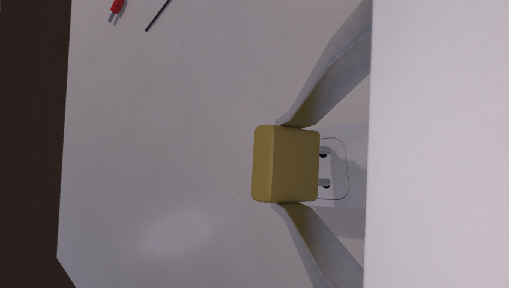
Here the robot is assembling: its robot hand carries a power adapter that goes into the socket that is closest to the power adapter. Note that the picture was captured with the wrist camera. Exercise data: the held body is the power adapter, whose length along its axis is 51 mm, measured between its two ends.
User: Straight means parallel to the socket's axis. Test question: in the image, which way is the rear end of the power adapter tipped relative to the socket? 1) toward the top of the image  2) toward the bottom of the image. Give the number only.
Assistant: 1
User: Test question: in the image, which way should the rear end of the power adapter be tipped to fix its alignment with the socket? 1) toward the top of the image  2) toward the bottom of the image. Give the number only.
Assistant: 2
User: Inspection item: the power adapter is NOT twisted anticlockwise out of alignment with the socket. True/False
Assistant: True
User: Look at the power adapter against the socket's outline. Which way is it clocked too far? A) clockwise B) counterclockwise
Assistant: A
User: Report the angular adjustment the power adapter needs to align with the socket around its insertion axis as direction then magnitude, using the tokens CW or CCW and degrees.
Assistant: CCW 4
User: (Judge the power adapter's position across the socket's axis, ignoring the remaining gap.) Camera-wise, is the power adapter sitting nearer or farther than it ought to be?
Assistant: nearer
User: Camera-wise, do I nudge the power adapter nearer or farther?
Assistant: farther
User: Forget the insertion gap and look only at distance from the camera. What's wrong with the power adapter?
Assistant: Too close to the camera.
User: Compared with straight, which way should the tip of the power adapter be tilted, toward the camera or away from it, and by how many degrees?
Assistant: Away from the camera, 11°
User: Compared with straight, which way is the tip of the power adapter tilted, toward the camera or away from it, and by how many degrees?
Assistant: Toward the camera, 11°
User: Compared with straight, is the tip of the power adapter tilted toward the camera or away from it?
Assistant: The tip is tilted 11° toward the camera.
